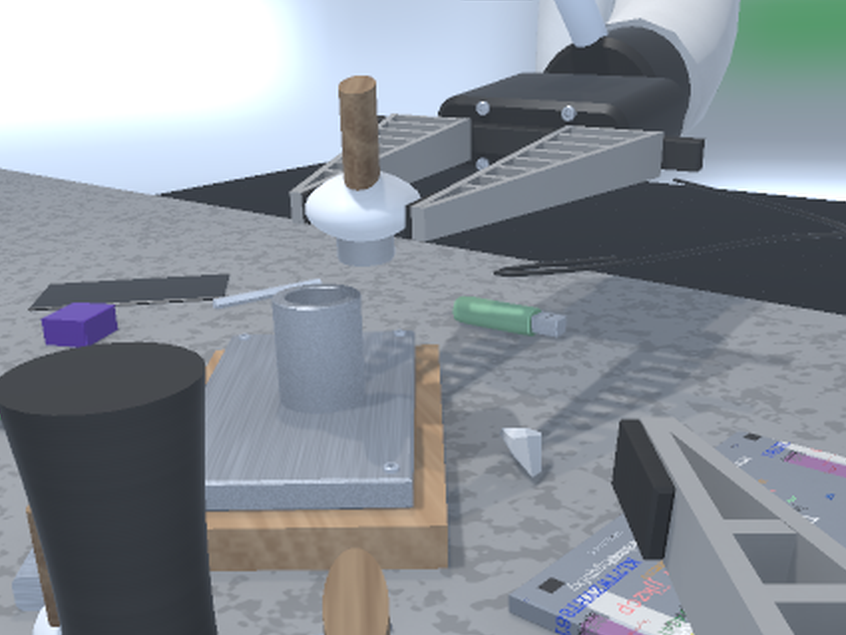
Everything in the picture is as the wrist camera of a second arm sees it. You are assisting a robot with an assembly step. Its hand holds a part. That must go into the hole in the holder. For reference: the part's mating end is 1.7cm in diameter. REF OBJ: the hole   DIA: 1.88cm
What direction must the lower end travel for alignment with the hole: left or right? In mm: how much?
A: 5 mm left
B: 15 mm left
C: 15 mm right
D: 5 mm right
B
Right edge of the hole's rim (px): (347, 293)
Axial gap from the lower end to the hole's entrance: 9 mm
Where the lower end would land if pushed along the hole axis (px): (367, 288)
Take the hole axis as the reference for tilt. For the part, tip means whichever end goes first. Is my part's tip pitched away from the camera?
Yes.
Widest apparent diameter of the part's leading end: 54 px
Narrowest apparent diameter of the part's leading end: 17 px
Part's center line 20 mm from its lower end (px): (362, 190)
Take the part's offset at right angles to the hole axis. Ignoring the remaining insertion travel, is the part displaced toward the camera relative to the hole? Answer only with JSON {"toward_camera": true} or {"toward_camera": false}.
{"toward_camera": false}
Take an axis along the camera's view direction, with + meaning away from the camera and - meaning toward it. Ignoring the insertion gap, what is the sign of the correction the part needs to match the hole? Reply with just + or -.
-
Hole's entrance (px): (316, 295)
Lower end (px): (366, 257)
